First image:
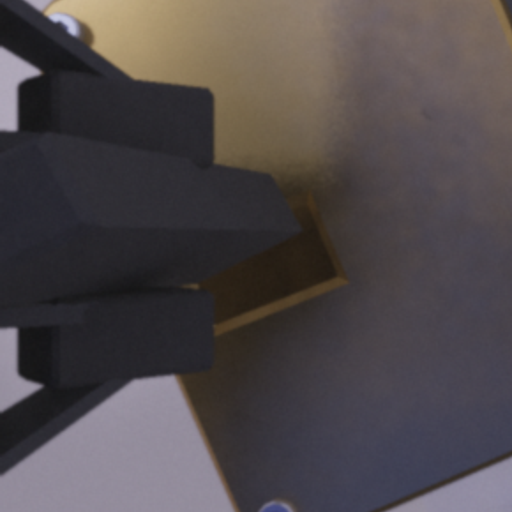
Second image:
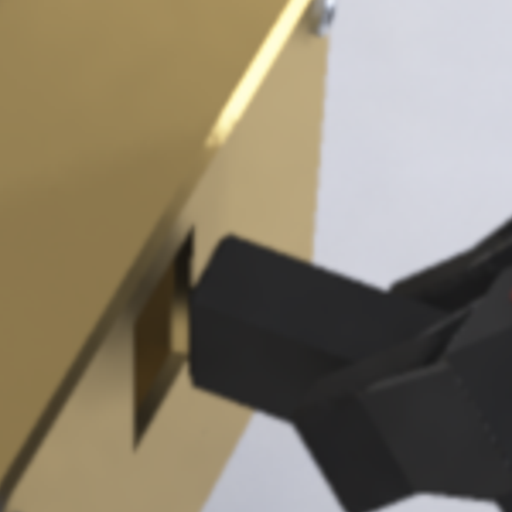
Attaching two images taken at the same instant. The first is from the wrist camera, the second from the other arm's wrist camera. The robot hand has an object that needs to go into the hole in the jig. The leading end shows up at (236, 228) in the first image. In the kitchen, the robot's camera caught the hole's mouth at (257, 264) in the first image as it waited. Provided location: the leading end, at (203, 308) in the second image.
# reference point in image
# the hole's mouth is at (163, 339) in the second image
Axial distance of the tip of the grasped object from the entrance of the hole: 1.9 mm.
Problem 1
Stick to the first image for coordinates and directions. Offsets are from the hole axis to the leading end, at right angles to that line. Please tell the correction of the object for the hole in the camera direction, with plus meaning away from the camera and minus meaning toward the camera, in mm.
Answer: -1.7 mm
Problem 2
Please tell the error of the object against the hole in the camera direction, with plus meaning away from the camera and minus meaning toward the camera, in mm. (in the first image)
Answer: +1.7 mm
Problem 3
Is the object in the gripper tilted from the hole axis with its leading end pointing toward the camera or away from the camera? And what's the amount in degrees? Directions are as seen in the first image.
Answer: Away, 1 degree
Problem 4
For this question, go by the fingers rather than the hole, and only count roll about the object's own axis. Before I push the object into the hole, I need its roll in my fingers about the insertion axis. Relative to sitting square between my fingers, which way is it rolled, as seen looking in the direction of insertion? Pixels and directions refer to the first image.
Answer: Counterclockwise
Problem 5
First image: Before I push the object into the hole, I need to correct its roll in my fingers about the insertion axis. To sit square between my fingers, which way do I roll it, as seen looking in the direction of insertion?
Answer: Clockwise
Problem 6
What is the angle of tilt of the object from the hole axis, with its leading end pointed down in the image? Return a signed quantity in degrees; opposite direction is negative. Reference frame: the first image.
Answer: 0
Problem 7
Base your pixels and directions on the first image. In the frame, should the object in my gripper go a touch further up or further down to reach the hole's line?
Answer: down
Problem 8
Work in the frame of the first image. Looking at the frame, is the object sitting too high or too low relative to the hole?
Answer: Too high
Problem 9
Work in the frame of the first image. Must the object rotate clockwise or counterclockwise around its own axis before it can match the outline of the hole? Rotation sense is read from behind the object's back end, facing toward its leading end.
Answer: Clockwise
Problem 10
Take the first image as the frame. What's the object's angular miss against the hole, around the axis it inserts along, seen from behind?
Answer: 6 degrees counterclockwise
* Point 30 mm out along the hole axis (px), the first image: (136, 275)
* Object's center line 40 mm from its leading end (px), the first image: (50, 224)
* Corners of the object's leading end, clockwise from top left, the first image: (174, 228), (270, 182), (296, 228), (201, 275)
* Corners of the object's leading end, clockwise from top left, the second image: (218, 240), (217, 318), (188, 374), (187, 296)
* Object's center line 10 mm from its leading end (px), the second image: (297, 343)
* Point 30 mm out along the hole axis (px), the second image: (456, 446)
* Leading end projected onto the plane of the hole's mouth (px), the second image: (185, 301)
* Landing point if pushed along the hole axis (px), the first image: (242, 228)
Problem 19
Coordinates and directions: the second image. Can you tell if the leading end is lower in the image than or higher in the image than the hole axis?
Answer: Higher
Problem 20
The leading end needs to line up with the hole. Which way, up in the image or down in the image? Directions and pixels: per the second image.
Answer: Down
